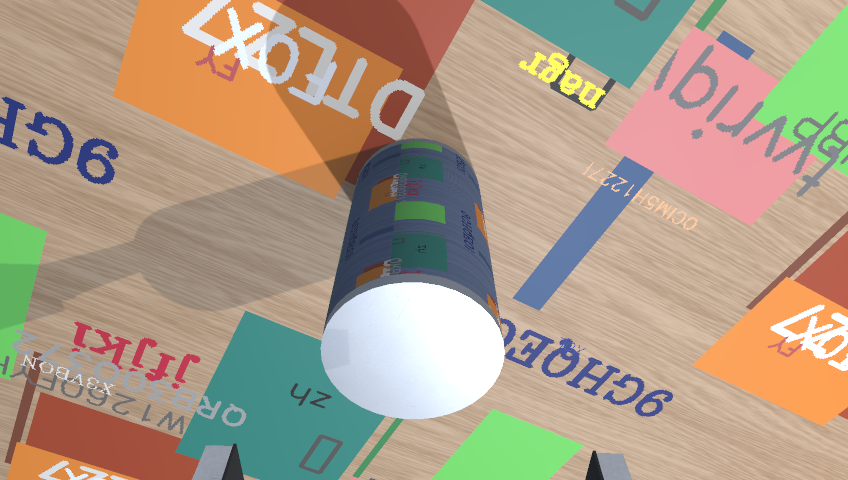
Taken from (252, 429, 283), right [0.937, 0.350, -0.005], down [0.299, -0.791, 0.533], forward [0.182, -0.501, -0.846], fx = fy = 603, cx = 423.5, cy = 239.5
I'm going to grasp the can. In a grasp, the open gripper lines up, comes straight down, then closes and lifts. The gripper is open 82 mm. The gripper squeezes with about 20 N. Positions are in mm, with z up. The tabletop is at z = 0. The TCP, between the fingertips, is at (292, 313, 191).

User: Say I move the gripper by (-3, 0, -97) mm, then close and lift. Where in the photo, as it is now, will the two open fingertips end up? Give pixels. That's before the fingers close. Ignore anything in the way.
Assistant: (300, 241) and (521, 246)

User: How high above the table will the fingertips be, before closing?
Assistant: 95 mm

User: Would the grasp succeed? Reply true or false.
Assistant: false
